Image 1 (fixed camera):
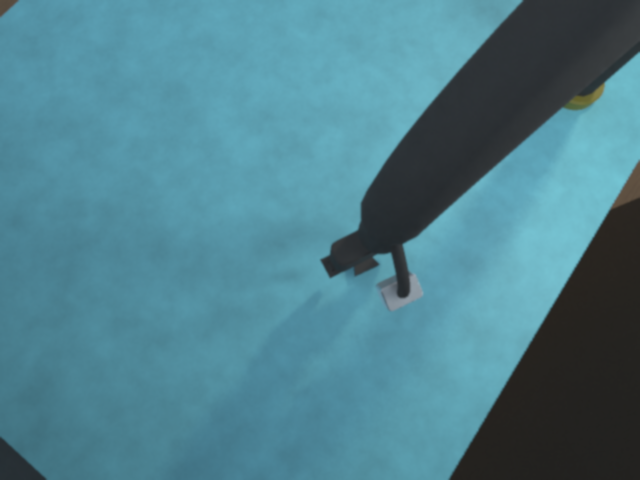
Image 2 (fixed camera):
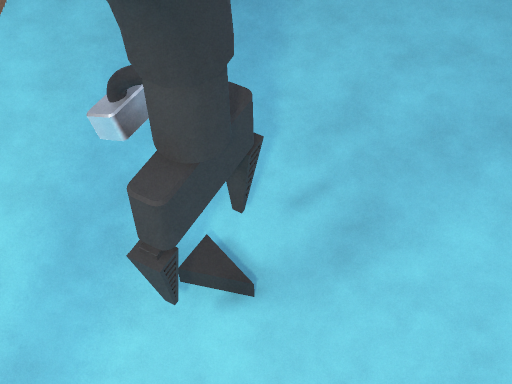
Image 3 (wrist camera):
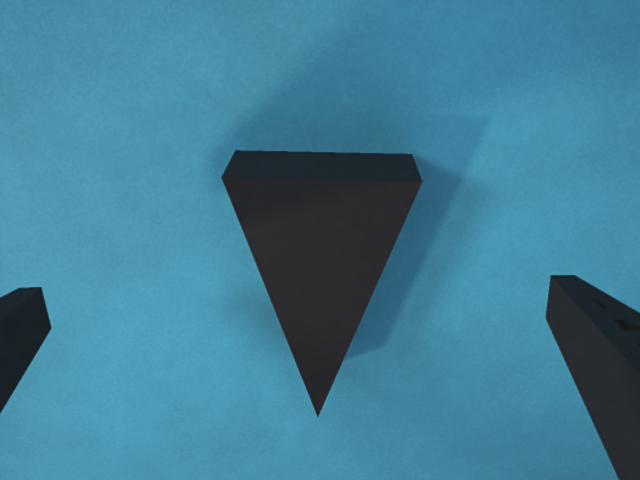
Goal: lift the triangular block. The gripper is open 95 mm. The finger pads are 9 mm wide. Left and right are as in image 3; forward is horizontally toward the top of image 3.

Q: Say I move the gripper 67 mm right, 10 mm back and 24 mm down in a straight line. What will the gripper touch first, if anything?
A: The triangular block
